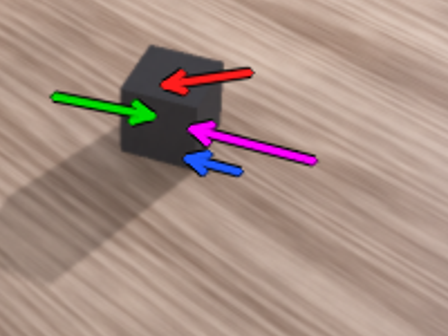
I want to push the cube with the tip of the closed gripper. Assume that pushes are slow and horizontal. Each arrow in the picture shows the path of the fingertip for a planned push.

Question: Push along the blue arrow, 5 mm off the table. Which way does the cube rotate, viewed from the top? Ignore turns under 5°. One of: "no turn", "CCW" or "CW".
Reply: CW

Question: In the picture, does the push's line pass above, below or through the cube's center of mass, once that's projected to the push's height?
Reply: Below it

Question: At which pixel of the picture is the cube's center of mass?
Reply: (172, 106)

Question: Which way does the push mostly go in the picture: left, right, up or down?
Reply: left

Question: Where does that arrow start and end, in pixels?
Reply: From (238, 171) to (188, 158)
